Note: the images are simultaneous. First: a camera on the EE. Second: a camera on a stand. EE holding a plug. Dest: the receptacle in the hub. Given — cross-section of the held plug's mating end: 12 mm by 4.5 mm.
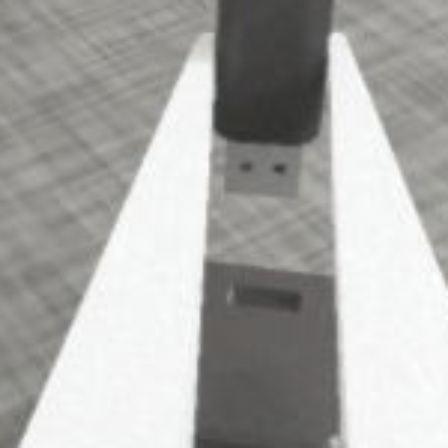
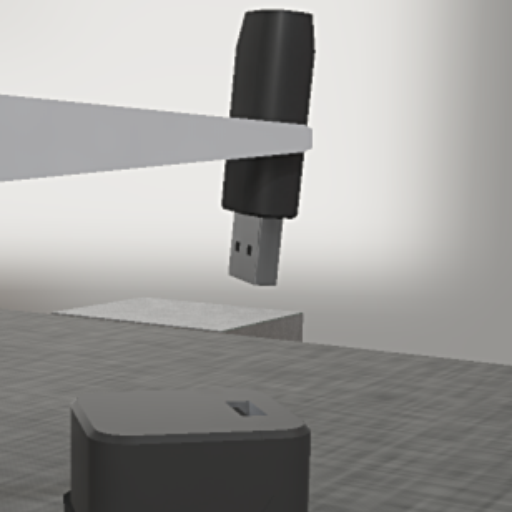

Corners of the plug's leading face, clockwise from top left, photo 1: [224, 178], [298, 182], [298, 199], [223, 194]
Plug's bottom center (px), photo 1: [260, 188]
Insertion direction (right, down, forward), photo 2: [-0.02, 0.98, 0.19]
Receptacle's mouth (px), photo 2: [245, 408]
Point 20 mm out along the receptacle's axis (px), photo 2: [248, 299]
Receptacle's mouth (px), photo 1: [264, 297]
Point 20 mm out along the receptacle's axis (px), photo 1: [266, 208]
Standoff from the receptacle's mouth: 23.3 mm
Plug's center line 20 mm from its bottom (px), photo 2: [263, 168]
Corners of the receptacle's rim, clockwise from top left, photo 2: [224, 401], [249, 400], [268, 415], [241, 416]
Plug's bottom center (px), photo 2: [251, 280]
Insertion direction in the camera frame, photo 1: [0.02, 0.80, 0.59]
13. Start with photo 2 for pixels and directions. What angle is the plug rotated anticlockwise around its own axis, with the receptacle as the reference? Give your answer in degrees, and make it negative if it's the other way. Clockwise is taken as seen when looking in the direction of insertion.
8.3
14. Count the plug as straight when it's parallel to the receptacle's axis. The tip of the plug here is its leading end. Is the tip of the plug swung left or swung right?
It's swung left.
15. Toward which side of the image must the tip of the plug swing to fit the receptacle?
Right
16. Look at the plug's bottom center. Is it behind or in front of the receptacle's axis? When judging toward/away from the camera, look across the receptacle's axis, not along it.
Behind
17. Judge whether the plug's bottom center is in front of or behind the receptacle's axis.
Behind
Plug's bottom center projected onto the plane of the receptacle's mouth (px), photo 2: [248, 407]
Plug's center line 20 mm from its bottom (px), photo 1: [269, 83]
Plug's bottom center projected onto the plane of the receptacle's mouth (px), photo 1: [259, 293]
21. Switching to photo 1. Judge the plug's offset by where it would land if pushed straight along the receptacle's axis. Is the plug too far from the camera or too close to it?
Too far from the camera, by 0.9 mm.
